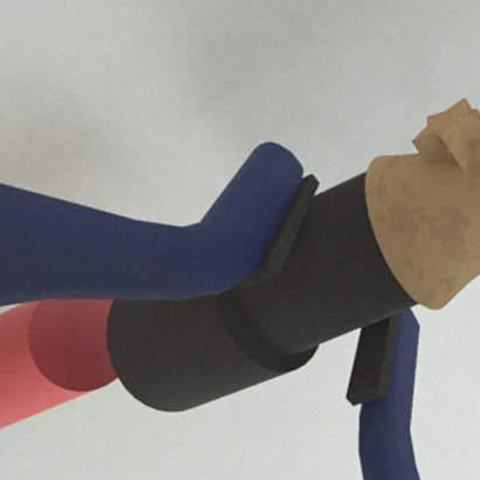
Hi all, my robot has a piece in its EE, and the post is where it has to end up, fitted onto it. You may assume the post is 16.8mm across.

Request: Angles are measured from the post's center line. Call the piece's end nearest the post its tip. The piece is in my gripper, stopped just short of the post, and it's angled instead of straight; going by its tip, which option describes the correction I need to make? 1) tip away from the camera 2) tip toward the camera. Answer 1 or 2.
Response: 2
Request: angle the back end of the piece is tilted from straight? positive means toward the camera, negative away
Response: +2°
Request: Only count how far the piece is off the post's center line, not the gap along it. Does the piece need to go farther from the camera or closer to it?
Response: Closer to the camera, by 3.1 mm.
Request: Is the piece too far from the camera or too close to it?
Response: Too far from the camera, by 3.1 mm.
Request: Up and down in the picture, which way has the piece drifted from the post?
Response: Down
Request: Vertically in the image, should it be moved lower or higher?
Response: Higher
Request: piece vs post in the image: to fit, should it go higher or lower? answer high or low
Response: high
